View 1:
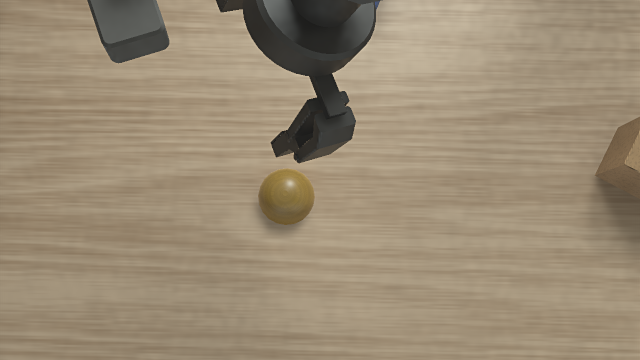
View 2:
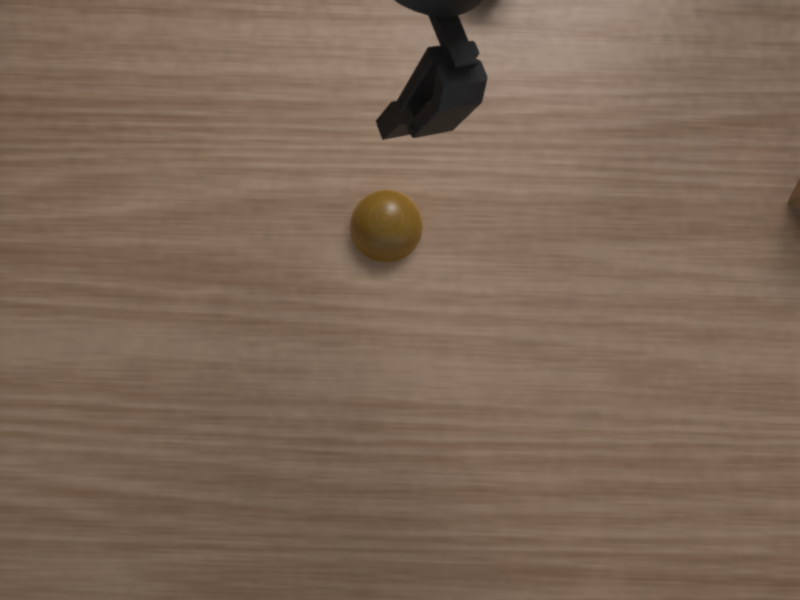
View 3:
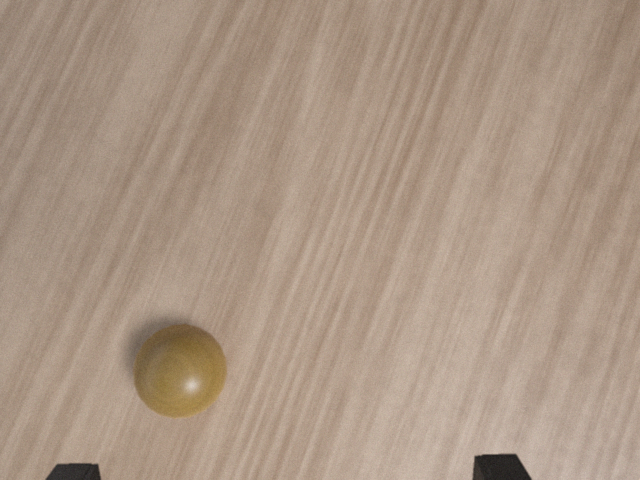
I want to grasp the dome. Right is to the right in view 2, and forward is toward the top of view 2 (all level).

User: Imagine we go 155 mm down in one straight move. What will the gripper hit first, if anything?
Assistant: The dome
